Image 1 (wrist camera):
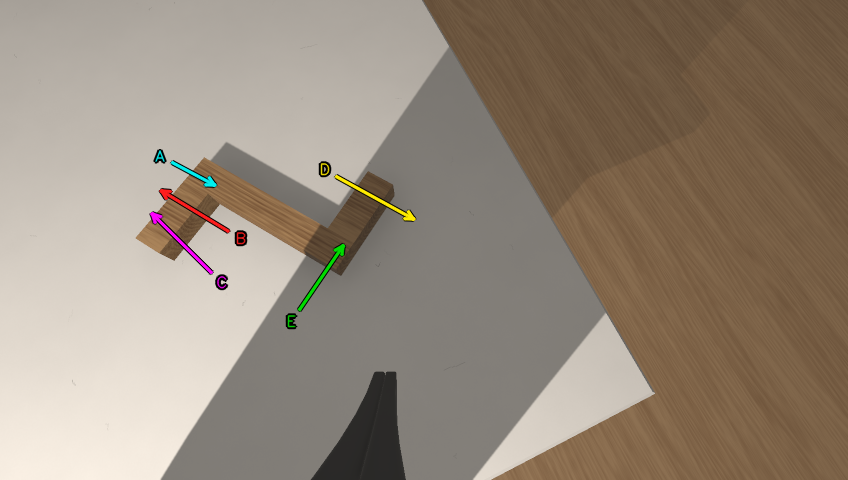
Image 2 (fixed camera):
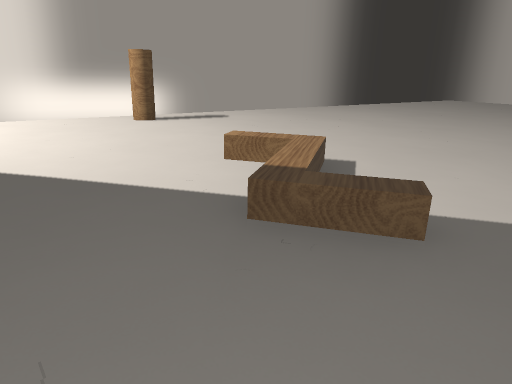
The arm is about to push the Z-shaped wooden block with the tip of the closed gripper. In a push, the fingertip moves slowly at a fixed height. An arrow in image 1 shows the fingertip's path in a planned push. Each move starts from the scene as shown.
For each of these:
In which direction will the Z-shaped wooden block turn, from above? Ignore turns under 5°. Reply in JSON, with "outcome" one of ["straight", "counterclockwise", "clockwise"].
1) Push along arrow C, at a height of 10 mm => {"outcome": "clockwise"}
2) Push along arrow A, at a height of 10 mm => {"outcome": "straight"}
